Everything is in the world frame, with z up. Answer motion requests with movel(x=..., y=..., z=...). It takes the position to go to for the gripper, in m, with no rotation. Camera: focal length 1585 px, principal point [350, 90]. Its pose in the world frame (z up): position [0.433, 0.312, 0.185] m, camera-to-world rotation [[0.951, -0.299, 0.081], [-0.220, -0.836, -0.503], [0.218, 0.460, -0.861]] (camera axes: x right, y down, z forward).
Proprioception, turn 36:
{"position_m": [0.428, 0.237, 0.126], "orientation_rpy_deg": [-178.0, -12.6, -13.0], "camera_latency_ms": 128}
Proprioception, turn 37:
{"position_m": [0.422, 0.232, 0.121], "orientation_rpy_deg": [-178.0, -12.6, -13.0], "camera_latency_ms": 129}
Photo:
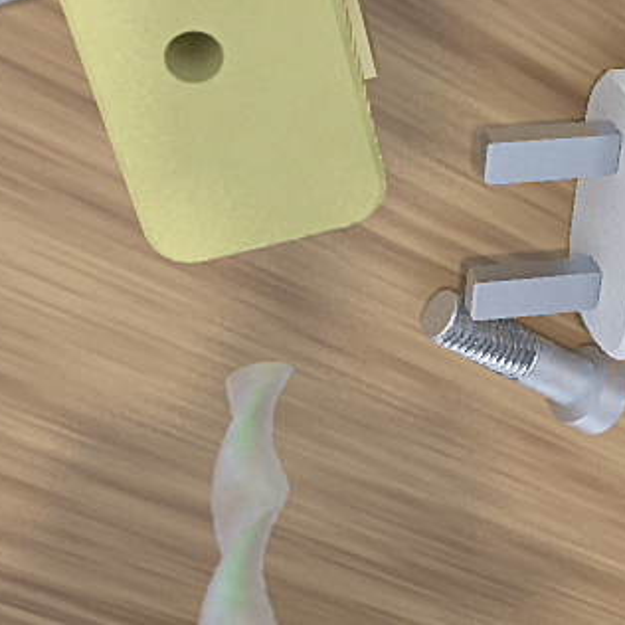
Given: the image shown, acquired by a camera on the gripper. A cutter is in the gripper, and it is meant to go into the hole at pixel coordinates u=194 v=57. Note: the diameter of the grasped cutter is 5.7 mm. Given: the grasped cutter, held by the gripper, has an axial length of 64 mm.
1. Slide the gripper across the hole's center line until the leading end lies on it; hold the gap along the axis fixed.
movel(x=0.419, y=0.236, z=0.121)
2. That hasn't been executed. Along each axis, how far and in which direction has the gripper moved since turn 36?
[-0.006, -0.005, -0.005]
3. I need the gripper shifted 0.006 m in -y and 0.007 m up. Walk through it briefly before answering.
Now at [0.422, 0.232, 0.121]
Move by [0.000, -0.006, 0.007]
x: 0.422 + 0.000 = 0.422
y: 0.232 - 0.006 = 0.226
z: 0.121 + 0.007 = 0.128
=> movel(x=0.422, y=0.226, z=0.128)
